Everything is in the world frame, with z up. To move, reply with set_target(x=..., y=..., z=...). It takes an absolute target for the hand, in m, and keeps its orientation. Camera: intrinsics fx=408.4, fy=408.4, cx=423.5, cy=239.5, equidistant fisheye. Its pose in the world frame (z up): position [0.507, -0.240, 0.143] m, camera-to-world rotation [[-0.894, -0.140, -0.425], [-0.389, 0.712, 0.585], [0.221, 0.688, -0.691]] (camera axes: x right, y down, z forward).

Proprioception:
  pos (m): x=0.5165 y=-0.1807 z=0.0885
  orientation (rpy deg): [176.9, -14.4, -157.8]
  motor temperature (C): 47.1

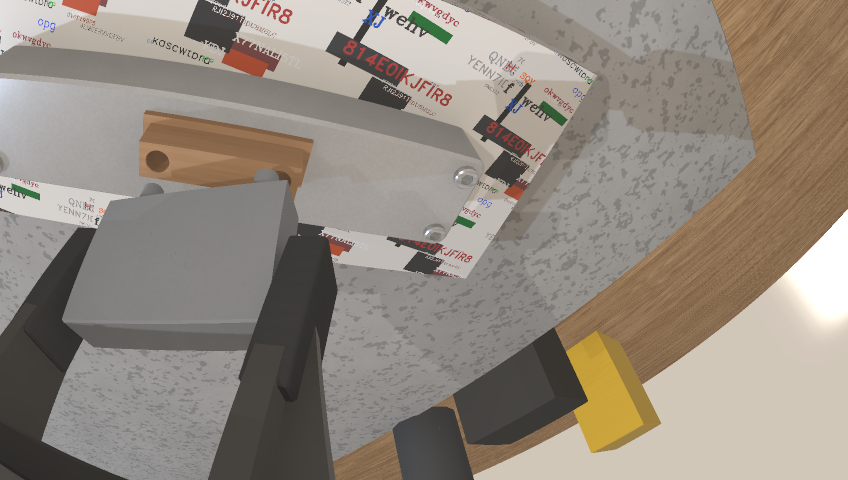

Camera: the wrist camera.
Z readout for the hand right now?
0.0885
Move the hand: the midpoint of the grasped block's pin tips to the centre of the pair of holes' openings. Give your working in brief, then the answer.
Now at x=0.5165 y=-0.1807 z=0.0885
Move by x=-0.0017 y=-0.0018 z=-0.0021
x: 0.5165 - 0.0017 = 0.5148
y: -0.1807 - 0.0018 = -0.1825
z: 0.0885 - 0.0021 = 0.0864
Answer: set_target(x=0.5148, y=-0.1825, z=0.0864)
